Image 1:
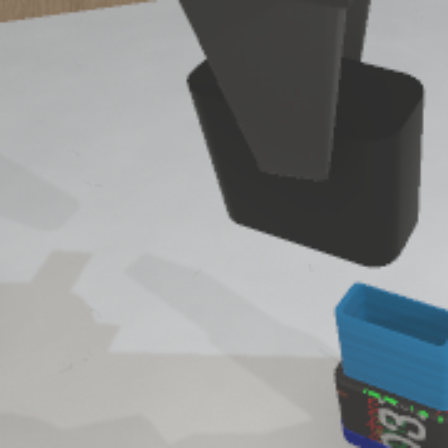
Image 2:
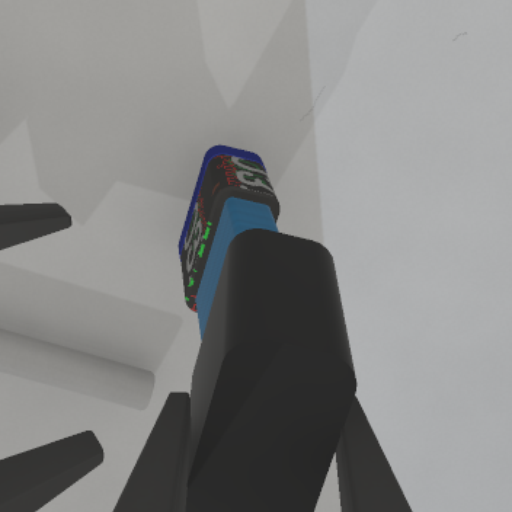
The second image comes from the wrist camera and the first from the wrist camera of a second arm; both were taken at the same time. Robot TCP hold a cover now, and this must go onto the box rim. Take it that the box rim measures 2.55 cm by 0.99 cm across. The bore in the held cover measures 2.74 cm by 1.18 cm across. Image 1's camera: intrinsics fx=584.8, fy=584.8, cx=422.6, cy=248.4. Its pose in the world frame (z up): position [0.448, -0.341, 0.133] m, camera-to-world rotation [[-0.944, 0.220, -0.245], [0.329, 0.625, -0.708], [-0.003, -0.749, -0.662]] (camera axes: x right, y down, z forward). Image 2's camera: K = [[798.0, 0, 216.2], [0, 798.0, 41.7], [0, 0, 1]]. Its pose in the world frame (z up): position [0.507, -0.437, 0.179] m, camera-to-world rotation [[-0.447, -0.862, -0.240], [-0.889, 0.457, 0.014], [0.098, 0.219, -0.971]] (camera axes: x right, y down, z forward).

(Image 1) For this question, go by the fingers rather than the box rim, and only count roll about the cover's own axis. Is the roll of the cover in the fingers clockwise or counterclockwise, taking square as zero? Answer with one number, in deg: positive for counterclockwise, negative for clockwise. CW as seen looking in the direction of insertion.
-15
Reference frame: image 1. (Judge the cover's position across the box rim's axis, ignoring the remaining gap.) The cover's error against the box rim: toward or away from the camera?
Away
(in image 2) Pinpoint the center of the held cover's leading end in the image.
(261, 323)
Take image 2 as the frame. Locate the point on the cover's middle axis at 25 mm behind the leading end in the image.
(264, 448)
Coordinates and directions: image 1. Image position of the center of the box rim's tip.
(399, 314)
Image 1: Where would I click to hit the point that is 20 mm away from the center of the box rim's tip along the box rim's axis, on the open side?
(396, 238)
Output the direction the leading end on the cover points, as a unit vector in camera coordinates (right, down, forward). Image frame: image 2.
[0.04, -0.28, 0.96]
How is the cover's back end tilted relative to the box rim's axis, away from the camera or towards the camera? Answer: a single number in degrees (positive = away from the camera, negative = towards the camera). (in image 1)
-8
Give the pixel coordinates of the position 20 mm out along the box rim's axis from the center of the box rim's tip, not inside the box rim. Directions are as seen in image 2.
(261, 373)
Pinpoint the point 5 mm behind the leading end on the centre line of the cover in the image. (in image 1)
(320, 192)
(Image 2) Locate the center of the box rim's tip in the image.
(245, 307)
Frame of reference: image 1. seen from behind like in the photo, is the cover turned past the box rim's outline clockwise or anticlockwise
anticlockwise
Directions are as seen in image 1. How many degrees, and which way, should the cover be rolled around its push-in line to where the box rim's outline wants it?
2° clockwise.
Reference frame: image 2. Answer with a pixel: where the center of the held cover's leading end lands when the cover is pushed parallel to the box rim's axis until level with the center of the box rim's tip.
(240, 246)
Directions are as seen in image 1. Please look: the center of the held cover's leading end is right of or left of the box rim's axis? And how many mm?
left, 12.2 mm
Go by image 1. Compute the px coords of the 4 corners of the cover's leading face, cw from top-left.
(266, 159), (426, 208), (389, 275), (216, 218)
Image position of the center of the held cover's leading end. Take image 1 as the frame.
(323, 213)
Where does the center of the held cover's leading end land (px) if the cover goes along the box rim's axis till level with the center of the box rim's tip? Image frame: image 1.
(337, 312)
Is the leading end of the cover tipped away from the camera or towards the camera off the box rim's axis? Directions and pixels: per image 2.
towards
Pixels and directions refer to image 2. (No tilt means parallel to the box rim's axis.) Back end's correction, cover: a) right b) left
a
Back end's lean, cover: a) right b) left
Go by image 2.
b
